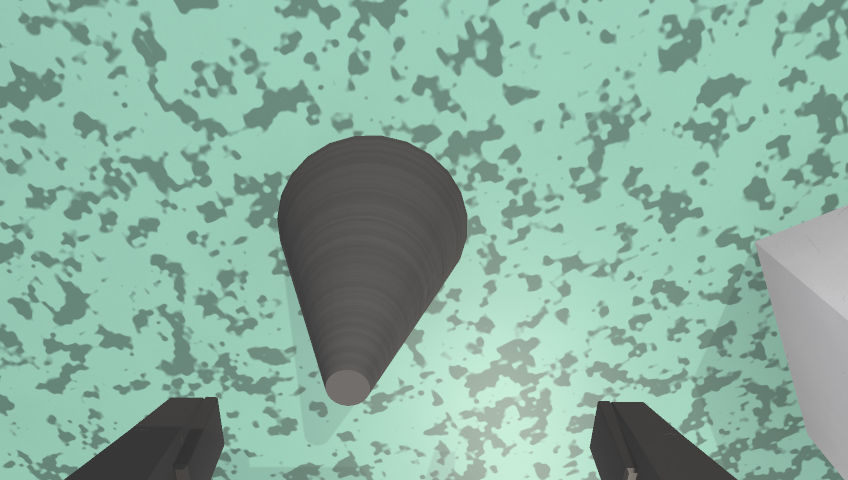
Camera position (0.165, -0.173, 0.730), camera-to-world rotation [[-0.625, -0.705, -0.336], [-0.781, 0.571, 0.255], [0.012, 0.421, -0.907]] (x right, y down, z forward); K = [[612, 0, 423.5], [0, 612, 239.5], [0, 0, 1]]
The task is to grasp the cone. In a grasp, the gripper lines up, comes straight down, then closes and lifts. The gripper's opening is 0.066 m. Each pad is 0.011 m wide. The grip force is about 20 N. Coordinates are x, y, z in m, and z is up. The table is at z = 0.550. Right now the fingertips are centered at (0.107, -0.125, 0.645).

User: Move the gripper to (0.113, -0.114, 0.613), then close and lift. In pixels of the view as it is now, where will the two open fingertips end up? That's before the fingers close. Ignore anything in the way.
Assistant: (208, 330) and (501, 334)

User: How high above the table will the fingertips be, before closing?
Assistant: 0.063 m

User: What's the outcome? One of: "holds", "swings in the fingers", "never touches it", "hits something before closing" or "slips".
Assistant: holds
